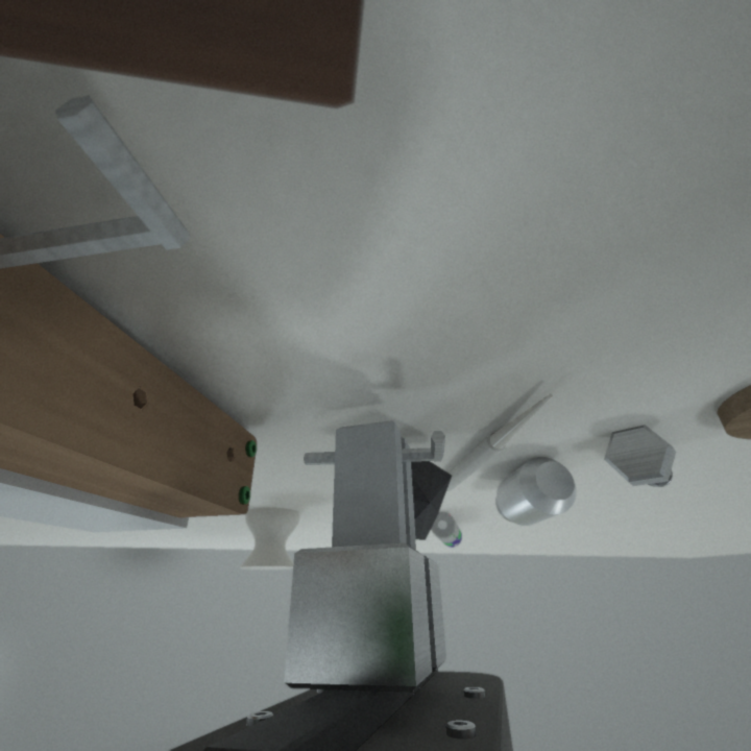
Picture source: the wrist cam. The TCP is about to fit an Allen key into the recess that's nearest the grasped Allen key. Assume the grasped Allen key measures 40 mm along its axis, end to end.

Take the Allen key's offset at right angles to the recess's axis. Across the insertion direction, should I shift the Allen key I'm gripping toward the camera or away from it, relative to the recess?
I should shift it away from the camera.

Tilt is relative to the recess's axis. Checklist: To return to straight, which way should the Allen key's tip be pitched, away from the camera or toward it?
The tip should be pitched 3° away from the camera.

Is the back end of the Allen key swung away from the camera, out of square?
Yes

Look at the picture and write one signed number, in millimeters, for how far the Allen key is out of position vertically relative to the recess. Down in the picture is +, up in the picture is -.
+3 mm

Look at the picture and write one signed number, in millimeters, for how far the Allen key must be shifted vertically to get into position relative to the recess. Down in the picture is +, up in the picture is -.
-3 mm

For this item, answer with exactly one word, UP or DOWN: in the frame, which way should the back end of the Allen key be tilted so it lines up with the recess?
UP

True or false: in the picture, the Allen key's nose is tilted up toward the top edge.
True
